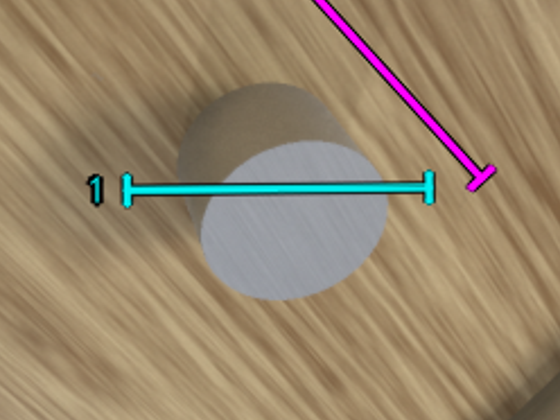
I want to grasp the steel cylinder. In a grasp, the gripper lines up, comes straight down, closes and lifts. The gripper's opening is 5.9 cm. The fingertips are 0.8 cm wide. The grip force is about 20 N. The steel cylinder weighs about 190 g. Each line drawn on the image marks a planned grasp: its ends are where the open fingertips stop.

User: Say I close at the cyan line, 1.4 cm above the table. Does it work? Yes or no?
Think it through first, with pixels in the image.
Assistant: Open fingertips: (127, 190) and (429, 187)
Way in: clear.
The fingers overlap it by 1.3 cm from their tips.
Width at the pads: 3.2 cm
Once gripped, the pads press on it head-on.
Weight: about 190 g
Center of mass: (273, 190), 0.1 cm horizontally from the middle of where it's gripped
The pads can hold that.
Answer: Yes
